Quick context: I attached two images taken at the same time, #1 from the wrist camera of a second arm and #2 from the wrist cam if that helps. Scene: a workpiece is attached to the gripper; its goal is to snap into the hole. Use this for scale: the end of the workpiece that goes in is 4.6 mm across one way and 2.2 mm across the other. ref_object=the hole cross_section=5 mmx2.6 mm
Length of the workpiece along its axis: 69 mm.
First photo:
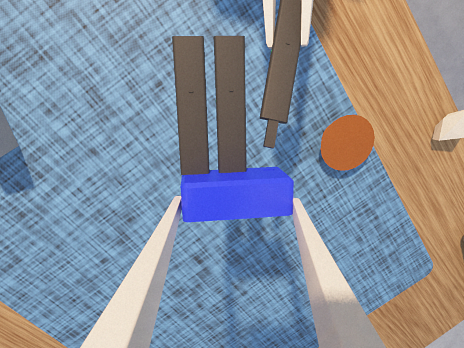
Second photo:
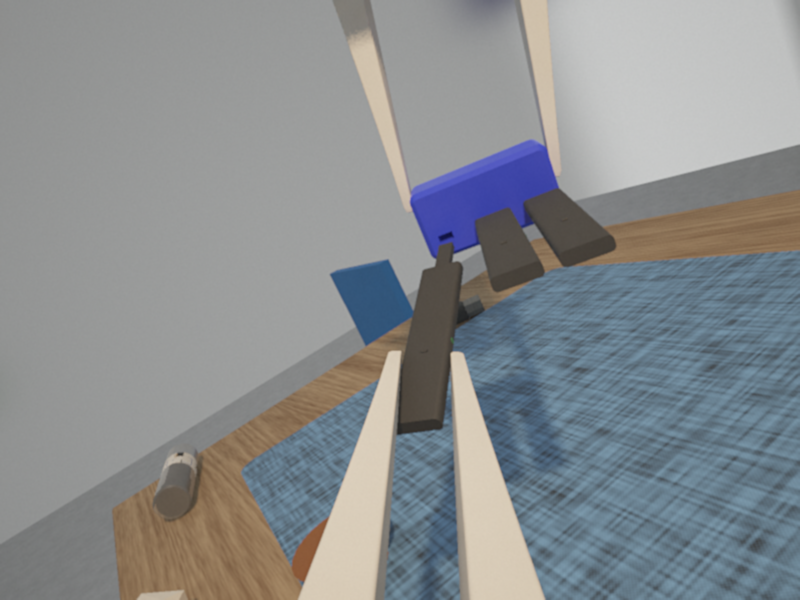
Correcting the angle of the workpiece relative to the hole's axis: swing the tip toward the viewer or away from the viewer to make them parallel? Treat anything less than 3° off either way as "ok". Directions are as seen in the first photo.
away
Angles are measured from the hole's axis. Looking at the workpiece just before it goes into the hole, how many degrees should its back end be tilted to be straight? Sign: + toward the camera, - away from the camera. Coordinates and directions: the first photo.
+19°
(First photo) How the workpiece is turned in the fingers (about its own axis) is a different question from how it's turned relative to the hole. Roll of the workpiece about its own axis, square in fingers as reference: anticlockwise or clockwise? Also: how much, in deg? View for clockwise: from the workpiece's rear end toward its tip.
anticlockwise, 23°
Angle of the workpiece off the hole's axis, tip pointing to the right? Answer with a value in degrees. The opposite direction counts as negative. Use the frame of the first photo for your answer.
-10
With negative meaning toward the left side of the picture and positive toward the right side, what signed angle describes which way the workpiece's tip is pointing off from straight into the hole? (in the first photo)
-10°
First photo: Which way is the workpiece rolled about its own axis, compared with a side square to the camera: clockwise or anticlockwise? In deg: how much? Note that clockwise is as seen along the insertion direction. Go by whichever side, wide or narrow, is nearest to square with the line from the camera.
Hard to tell from this view: probably between 2° clockwise and 43° anticlockwise. A closer look or another angle would help.
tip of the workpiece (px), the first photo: [268, 147]
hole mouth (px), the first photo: [268, 169]
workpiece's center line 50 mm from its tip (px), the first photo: [287, 40]
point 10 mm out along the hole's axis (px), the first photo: [268, 148]
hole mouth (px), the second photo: [446, 237]
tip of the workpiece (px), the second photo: [446, 245]
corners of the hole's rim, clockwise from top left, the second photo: [437, 236], [451, 231], [454, 238], [440, 243]
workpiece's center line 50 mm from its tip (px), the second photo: [426, 364]
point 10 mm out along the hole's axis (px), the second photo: [446, 245]
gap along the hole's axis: 10 mm
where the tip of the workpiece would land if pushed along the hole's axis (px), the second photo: [446, 237]
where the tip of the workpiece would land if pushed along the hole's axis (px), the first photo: [268, 169]
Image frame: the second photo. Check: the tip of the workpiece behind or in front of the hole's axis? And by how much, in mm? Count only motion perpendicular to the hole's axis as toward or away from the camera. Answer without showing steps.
0 mm
